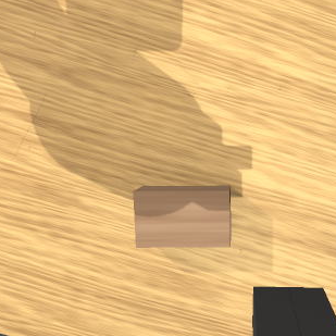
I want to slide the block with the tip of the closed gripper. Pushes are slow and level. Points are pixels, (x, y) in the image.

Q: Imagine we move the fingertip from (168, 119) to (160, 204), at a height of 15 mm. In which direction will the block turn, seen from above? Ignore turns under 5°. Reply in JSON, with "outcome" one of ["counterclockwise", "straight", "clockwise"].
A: {"outcome": "counterclockwise"}
